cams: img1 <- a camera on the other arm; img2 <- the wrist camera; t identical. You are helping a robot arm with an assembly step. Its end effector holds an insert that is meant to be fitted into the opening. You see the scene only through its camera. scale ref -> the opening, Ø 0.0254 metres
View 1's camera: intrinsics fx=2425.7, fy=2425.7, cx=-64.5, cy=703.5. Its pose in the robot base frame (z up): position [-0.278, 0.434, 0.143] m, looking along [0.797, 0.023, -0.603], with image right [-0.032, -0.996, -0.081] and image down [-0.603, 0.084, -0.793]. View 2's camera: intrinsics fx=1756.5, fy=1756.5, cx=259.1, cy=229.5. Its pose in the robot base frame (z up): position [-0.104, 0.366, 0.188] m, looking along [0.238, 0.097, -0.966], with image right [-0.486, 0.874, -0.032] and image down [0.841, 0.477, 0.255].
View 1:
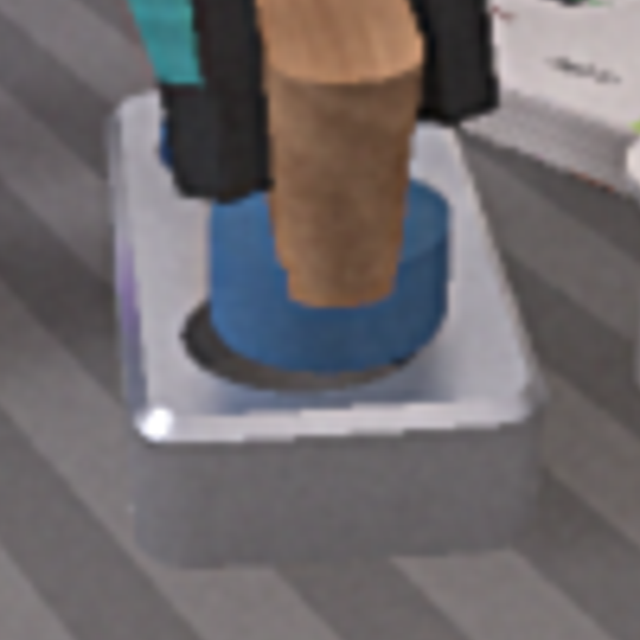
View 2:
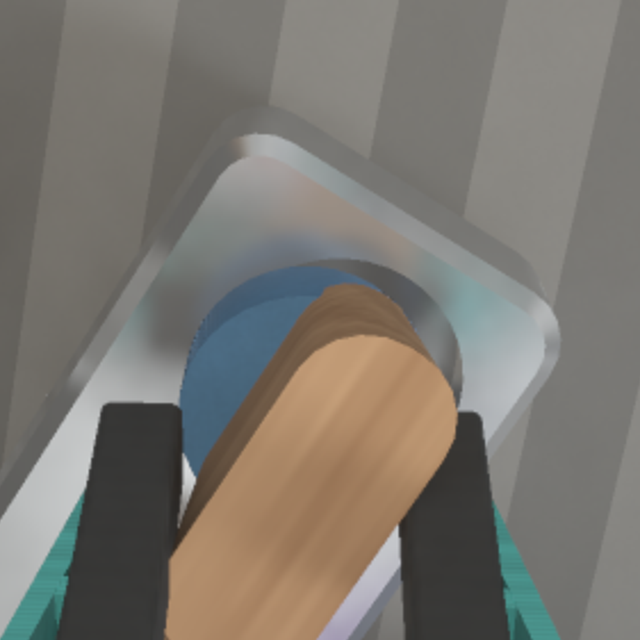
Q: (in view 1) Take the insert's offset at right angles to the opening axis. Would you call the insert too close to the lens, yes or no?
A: No

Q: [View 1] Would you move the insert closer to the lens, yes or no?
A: Yes

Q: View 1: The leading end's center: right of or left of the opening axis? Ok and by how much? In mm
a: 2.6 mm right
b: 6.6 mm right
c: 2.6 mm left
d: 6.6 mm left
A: a

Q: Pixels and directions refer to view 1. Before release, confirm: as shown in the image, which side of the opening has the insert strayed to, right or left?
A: Right
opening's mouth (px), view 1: (302, 331)
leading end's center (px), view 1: (327, 317)
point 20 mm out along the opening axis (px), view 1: (304, 154)
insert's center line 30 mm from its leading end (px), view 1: (332, 44)
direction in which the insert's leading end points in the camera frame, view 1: [0.08, 0.79, 0.60]
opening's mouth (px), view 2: (339, 377)
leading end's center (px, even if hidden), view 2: (306, 378)
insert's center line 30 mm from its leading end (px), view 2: (304, 496)
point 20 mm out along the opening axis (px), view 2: (341, 451)
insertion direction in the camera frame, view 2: [0.03, -0.26, 0.97]
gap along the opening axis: 0.6 mm
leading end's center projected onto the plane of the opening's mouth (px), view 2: (306, 376)
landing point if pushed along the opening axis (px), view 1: (327, 322)
